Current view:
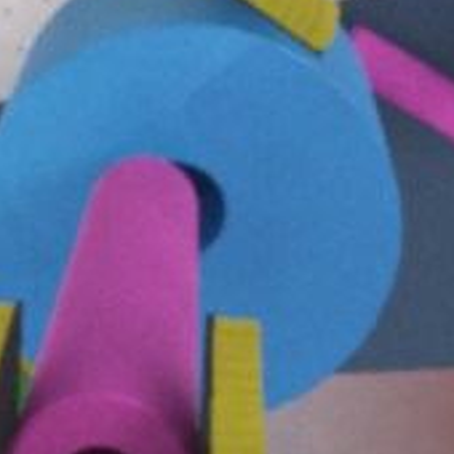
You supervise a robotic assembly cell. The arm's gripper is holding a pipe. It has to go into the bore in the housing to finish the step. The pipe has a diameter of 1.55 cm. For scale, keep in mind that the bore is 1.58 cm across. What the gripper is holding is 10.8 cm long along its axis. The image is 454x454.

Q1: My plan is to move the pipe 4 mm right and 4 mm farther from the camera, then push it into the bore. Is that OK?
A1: Not yet. Tilt the pipe's tail end 10° farther from the camera, pivoting on its leading end. Then make that move, and push it straight in.
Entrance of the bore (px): [172, 212]
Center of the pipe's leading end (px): [143, 209]
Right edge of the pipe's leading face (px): [196, 215]
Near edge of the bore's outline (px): [177, 163]
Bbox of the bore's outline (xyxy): [120, 163, 224, 261]
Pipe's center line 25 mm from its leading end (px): [137, 249]
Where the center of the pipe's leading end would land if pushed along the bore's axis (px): [146, 186]
